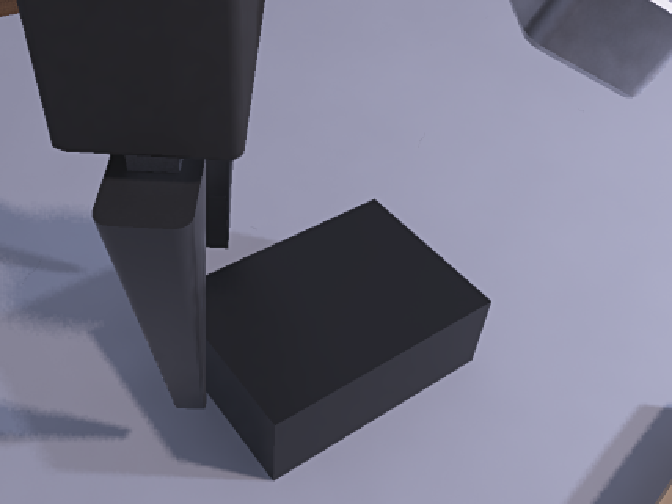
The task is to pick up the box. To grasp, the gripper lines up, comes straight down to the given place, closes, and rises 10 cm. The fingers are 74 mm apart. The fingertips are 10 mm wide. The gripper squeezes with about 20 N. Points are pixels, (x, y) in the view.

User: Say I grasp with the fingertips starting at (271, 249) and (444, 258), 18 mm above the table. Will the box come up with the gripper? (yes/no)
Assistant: no
